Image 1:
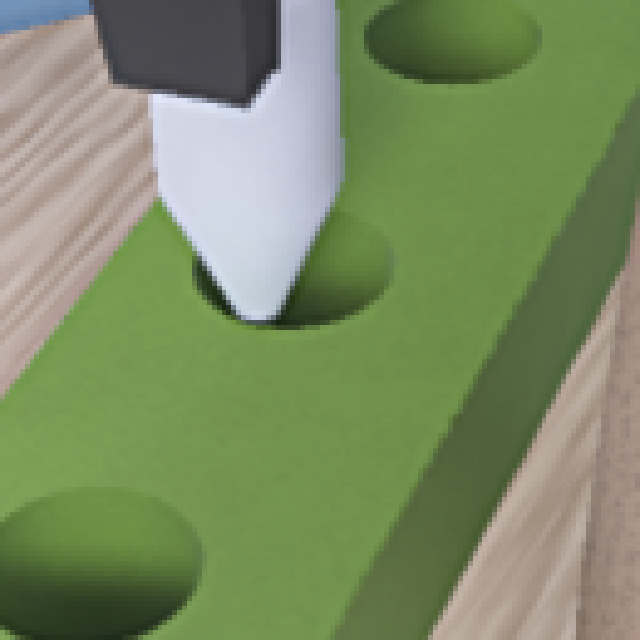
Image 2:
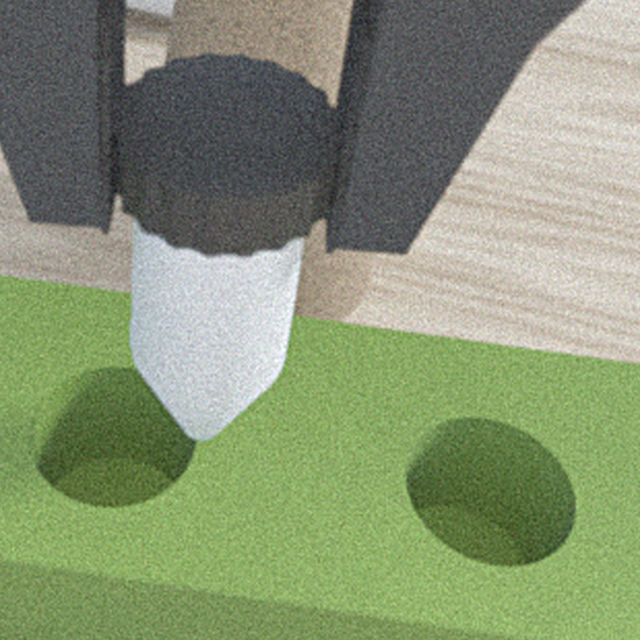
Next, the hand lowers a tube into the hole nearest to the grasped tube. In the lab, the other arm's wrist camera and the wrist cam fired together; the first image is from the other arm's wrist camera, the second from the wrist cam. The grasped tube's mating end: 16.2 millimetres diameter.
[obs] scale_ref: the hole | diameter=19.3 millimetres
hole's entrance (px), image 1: [293, 265]
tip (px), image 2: [201, 425]
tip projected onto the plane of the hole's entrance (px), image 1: [260, 329]
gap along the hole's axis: 2.7 mm
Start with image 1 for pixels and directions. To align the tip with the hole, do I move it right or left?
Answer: right
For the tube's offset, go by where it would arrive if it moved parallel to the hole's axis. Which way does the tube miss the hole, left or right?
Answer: left
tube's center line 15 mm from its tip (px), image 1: [249, 171]
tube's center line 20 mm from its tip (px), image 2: [211, 309]
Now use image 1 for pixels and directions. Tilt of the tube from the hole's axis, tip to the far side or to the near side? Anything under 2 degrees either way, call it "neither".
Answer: neither
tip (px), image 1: [258, 306]
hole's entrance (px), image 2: [113, 433]
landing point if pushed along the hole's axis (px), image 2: [199, 439]
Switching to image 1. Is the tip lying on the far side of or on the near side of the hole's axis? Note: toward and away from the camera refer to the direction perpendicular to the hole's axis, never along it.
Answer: near side
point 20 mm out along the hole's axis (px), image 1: [284, 88]
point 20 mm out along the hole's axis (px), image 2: [113, 319]
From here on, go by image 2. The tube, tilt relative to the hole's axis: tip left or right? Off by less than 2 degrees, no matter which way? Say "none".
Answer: none
